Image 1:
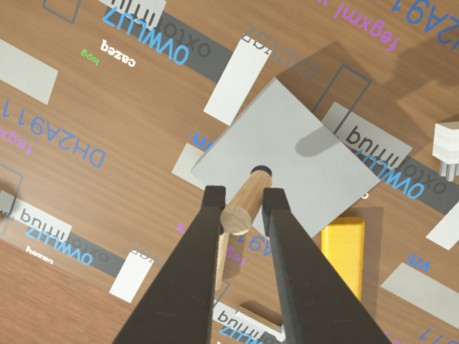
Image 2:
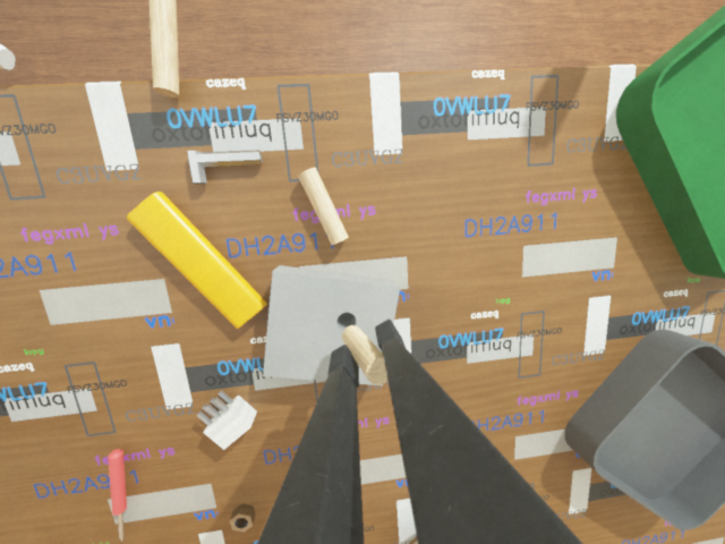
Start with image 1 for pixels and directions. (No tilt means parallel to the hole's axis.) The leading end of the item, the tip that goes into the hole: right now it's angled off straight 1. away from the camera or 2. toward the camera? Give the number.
1

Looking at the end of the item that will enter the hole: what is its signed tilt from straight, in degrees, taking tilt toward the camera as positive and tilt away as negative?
-3°

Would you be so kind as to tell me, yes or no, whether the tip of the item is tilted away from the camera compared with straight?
Yes

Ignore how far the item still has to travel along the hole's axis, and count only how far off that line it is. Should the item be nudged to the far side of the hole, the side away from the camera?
Yes

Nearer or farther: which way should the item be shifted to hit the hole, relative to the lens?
Farther

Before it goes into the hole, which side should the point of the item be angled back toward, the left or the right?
It should be angled back toward the left.
